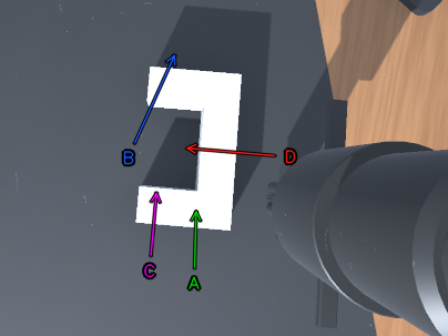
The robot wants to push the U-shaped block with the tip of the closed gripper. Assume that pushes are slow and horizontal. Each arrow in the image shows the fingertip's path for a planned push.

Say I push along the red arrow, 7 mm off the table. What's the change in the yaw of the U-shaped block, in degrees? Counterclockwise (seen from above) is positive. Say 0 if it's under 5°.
0
